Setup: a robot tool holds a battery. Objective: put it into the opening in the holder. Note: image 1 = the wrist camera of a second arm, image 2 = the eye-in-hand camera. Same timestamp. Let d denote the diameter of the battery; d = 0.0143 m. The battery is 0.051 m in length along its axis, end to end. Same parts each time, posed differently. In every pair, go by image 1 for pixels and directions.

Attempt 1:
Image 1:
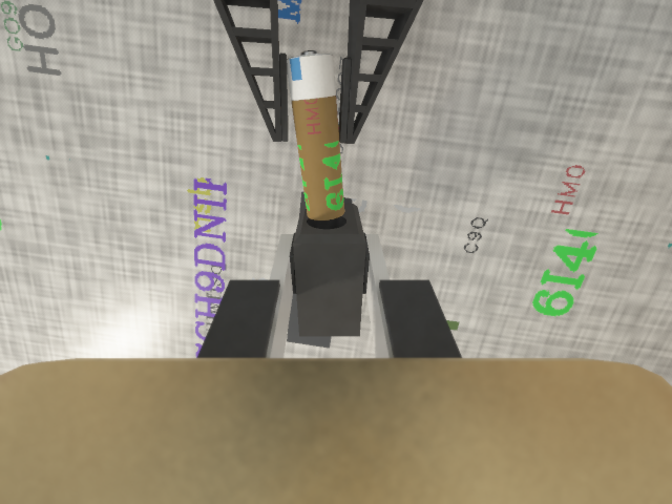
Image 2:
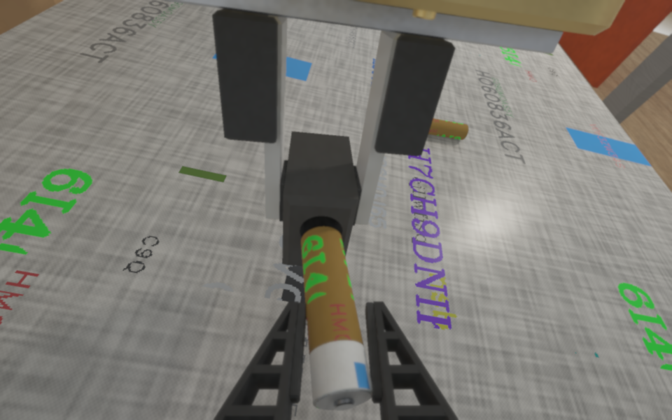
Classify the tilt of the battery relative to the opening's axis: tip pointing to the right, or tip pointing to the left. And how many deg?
Right, 5 deg
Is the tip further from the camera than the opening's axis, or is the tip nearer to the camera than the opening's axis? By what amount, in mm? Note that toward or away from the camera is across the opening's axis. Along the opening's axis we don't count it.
Further, 2.3 mm
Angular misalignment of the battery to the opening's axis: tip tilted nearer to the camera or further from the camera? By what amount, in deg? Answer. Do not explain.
0 deg
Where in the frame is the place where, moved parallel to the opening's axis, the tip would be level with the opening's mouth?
(326,218)

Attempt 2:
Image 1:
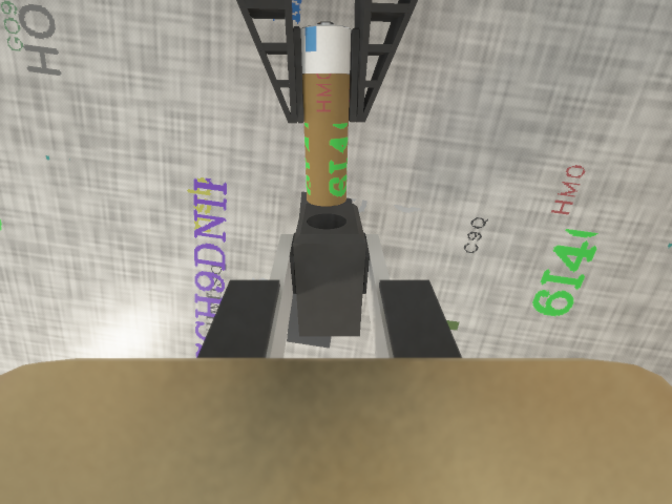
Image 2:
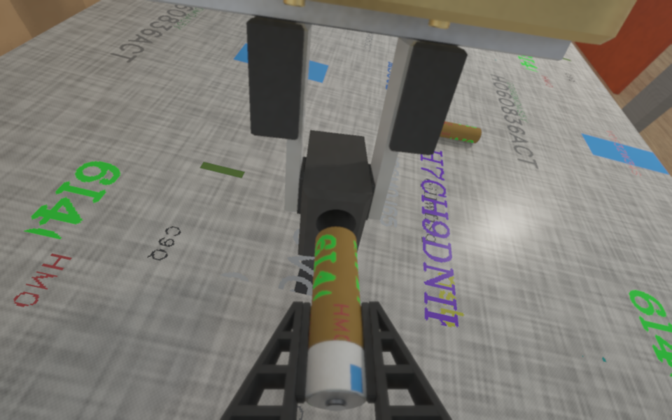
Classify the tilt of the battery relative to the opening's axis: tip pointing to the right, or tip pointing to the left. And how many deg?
0 deg
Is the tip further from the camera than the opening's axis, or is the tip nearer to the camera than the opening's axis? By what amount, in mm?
0.0 mm
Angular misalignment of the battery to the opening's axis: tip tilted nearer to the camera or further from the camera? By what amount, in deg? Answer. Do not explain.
0 deg
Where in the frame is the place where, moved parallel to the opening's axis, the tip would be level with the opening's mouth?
(326,221)

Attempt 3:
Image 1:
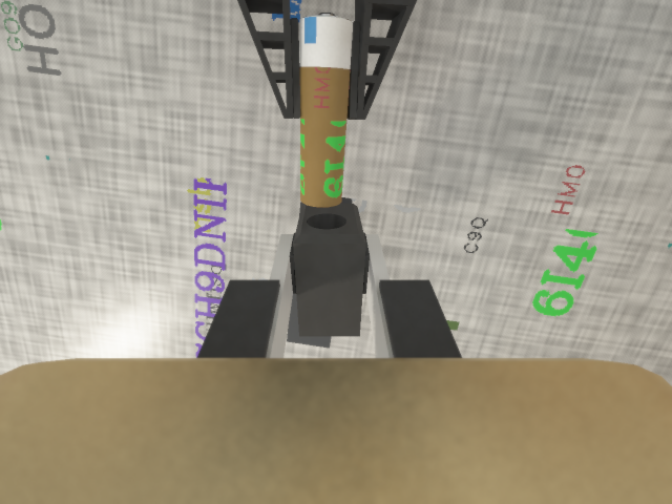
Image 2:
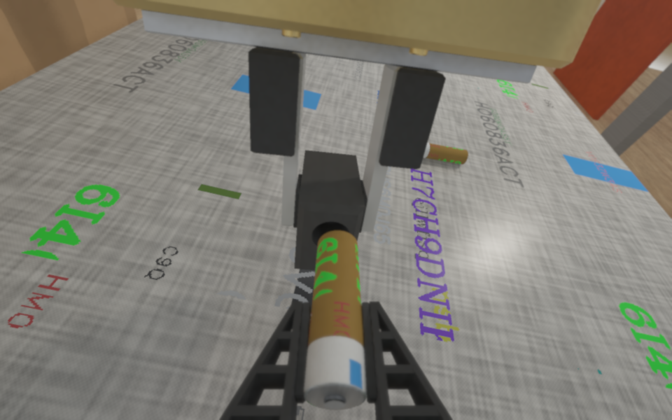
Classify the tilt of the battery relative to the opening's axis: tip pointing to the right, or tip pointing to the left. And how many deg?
Left, 2 deg
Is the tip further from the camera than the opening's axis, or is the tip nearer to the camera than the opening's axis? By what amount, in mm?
Nearer, 4.5 mm
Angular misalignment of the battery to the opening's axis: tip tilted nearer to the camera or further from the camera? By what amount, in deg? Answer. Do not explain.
0 deg
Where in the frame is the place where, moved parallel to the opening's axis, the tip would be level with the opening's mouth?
(321,225)

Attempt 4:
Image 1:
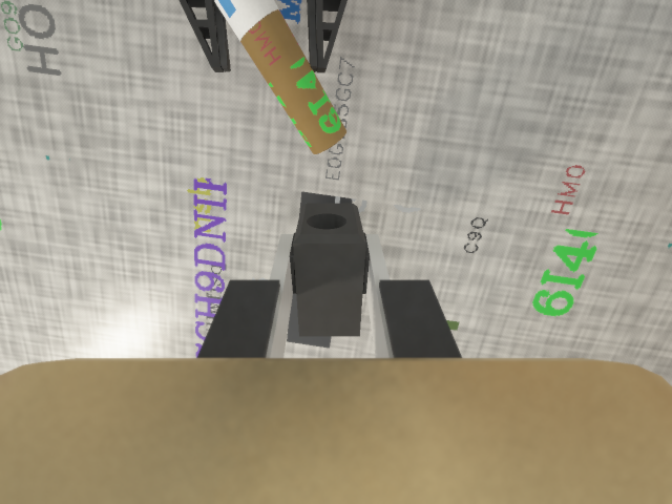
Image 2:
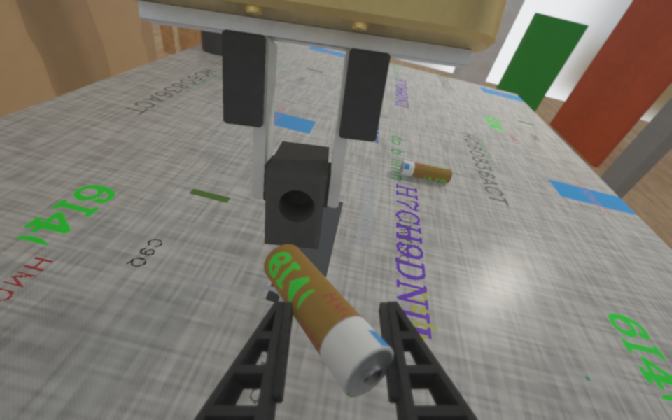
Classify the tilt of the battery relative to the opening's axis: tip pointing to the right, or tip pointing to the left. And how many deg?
Right, 32 deg
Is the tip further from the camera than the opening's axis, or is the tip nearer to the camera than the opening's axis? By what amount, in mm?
Further, 8.4 mm
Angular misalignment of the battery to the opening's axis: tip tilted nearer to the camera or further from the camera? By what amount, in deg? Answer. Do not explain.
Further, 6 deg
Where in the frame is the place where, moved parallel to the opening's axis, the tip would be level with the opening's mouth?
(330,212)

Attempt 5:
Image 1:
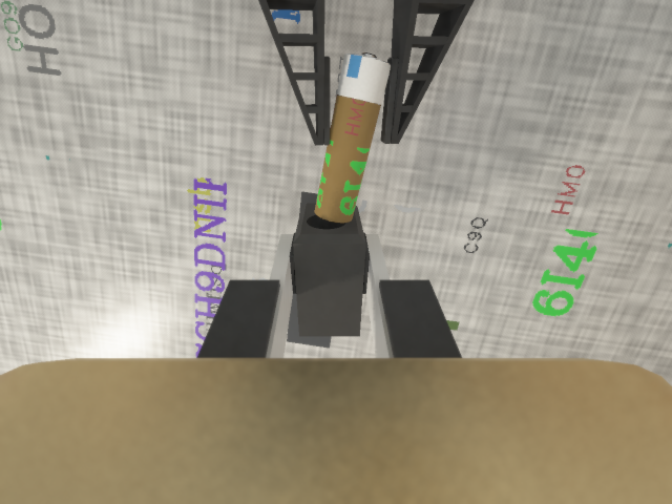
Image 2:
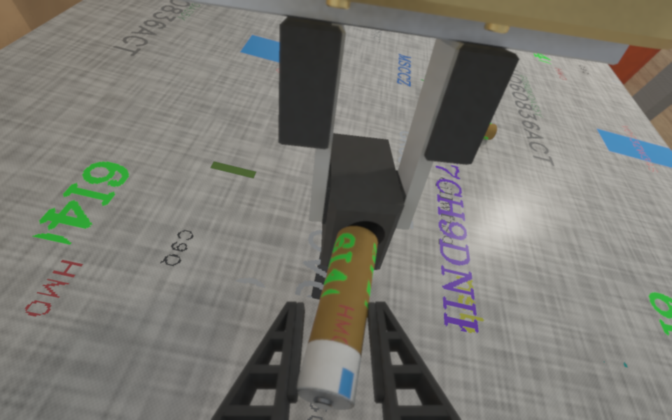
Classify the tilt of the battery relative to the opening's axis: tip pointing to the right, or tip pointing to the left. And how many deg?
Left, 12 deg
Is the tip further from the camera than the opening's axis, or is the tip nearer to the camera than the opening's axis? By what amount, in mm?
Further, 0.2 mm
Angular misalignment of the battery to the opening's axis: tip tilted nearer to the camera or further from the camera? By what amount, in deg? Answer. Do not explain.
Nearer, 2 deg
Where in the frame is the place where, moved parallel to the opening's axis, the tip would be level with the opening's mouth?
(333,220)
